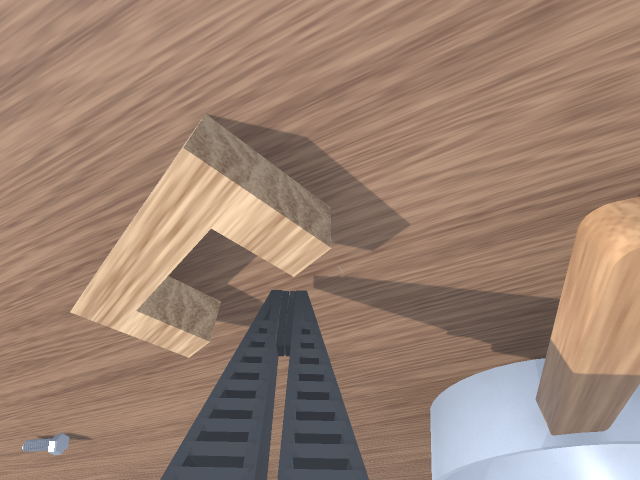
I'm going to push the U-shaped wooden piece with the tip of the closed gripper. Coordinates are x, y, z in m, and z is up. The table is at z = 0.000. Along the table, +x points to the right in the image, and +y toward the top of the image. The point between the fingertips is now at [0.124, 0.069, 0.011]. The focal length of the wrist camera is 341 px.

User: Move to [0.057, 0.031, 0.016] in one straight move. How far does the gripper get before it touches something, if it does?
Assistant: About 0.027 m

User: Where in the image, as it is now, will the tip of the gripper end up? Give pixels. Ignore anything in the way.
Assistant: [139, 360]
